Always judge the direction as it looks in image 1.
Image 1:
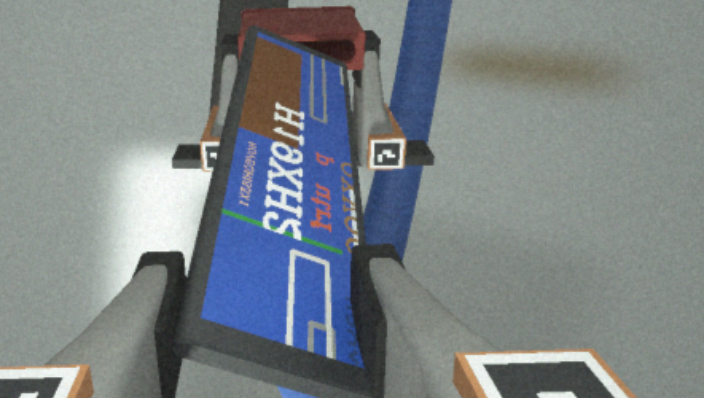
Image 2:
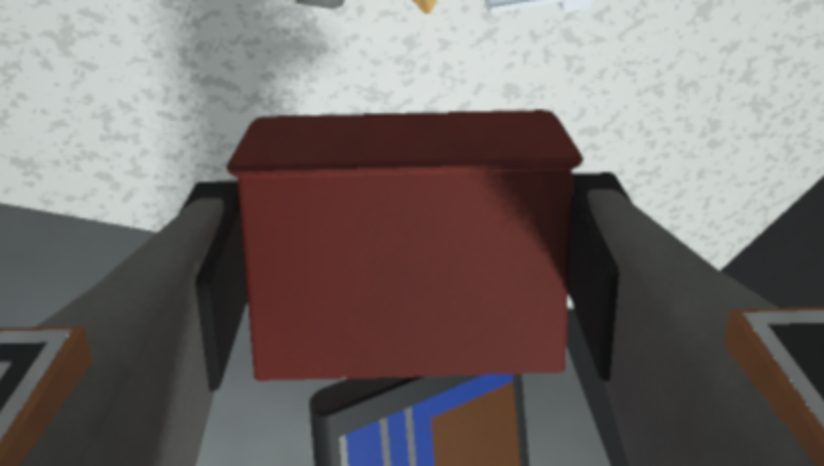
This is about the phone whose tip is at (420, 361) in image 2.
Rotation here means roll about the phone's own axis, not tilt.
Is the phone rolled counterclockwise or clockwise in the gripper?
clockwise
